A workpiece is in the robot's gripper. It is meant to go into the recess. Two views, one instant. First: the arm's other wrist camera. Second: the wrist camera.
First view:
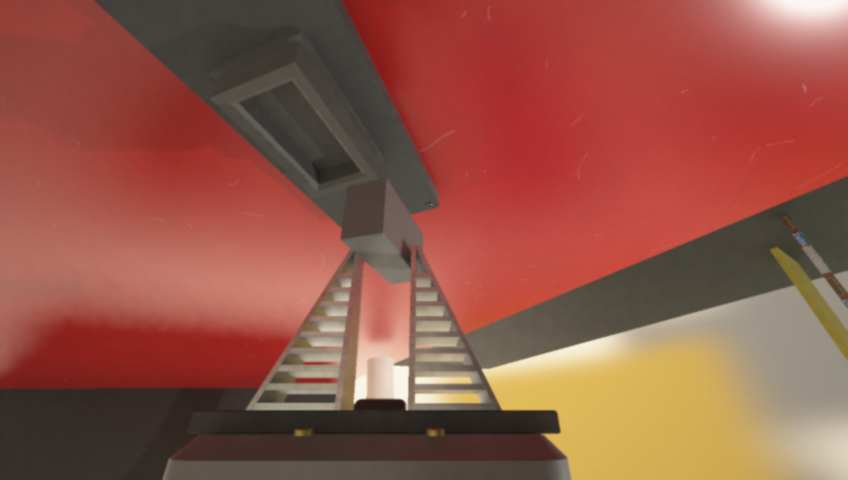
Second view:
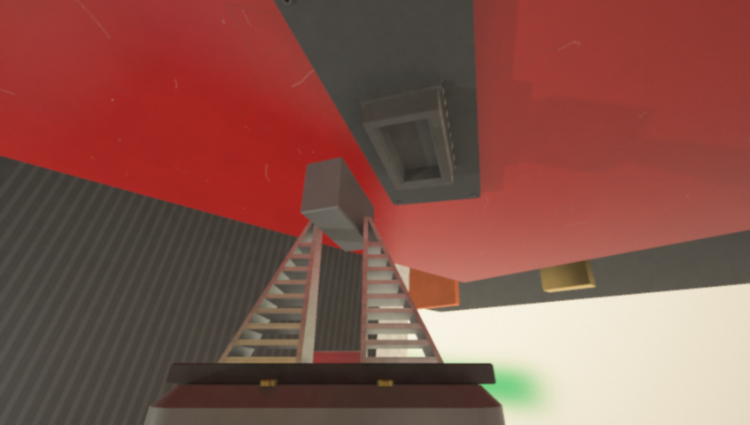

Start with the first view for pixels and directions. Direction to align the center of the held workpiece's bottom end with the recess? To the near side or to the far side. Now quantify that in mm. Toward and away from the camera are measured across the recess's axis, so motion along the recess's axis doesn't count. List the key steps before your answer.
The first view: leading end at (389, 211), recess at (307, 144)
The second view: leading end at (344, 187), recess at (413, 158)
Let g be the gap along the axis, d the offset away from the first view's camera, and s the offset to the right in the first view
s ≈ 34.6 mm
In the first view it looks 18.9 mm out along the axis: 0.7 g + 0.7 d - 0.12 s = 18.9
In the second view it looks 13.2 mm out along the axis: 0.8 g - 0.57 d - 0.2 s = 13.2
Solving: g = 28.4 mm, d = 4.5 mm
Final answer: 4.5 mm to the near side
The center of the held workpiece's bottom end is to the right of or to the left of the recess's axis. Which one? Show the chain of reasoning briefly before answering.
Leading end at (389, 211), recess at (307, 144)
Gap along the axis ≈ 28.2 mm
Pushed straight in, it lands at (388, 161)
Its miss has a component of 81.9 px right
Scale that way ≈ 2.37 px/mm
Offset = 81.9 / 2.37 = 34.6 mm
Final answer: Right
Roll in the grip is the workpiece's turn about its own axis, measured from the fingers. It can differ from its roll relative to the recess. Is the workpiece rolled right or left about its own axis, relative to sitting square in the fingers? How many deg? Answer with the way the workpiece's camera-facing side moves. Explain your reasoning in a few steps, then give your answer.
Across its leading end, its midline runs from (374, 214) to (406, 208)
Square in the fingers, that would run from (372, 211) to (407, 211)
So it's rolled about 18° left
Final answer: 18° left
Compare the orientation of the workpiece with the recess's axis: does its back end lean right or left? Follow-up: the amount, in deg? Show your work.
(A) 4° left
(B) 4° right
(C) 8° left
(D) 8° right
Leading end at (389, 211)
20 mm back along its center line: (387, 255)
If it were straight, that would be at (391, 254)
The difference has a component of 3.5 px left
At about 2.62 px/mm, that's 3.5 / 2.62 = 1.3 mm
Its back end leans asin(1.3 / 20) = 4° that way, so its leading end points right
Final answer: A
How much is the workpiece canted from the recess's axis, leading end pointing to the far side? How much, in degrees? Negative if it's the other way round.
-3
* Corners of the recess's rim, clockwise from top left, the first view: (236, 106), (291, 84), (361, 174), (318, 187)
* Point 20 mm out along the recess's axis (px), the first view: (301, 181)
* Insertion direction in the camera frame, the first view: [-0.08, -0.86, 0.51]
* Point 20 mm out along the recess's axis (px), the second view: (412, 190)
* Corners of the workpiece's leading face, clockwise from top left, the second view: (309, 163), (340, 157), (372, 205), (347, 209)
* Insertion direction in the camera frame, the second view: [0.08, -0.90, 0.44]
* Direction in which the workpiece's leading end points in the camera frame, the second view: [0.00, -0.88, 0.47]
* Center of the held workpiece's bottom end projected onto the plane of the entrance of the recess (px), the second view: (351, 139)
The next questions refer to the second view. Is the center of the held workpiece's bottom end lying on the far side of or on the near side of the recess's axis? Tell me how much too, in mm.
11.4 mm to the near side
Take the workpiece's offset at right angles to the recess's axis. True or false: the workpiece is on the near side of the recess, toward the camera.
True
